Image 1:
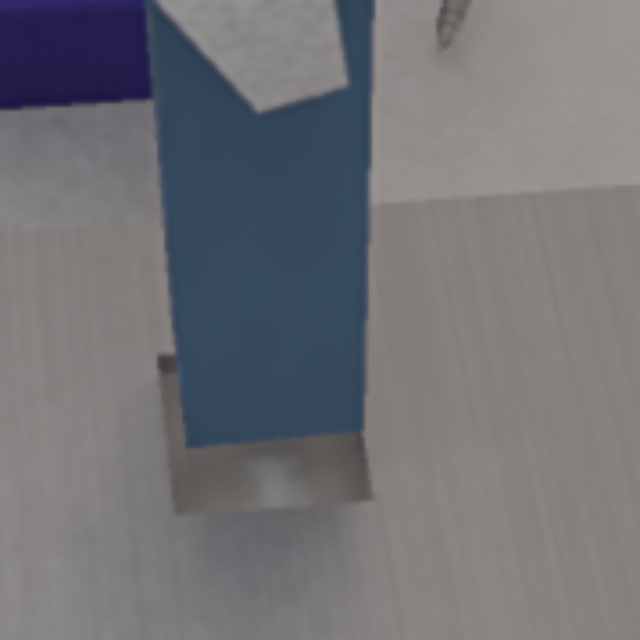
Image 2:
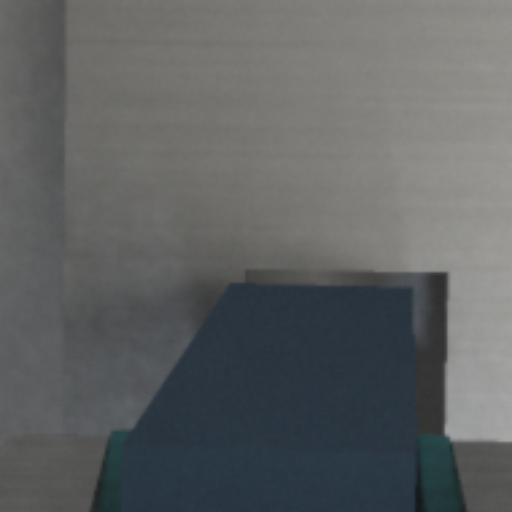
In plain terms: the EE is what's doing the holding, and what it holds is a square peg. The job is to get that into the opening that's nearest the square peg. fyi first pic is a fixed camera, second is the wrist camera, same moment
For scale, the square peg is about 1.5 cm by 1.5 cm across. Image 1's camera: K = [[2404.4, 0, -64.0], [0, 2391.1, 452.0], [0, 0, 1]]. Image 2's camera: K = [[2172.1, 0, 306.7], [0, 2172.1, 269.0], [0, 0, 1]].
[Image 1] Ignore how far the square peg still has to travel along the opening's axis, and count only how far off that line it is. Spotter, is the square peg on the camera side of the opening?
No
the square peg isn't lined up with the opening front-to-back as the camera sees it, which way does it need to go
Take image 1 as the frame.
forward, toward the camera
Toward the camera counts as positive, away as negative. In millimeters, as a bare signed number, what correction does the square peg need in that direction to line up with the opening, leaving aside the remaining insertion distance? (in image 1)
2.2
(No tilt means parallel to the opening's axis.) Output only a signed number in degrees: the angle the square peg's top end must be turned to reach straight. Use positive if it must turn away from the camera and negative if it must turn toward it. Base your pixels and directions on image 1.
-2
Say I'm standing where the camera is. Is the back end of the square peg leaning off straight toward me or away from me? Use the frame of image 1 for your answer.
Away
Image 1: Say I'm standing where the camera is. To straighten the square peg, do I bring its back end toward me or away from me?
Toward
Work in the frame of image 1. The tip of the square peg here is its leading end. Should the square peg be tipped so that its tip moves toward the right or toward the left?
Its tip should move toward the left.
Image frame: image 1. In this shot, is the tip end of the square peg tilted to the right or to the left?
It's tilted to the right.
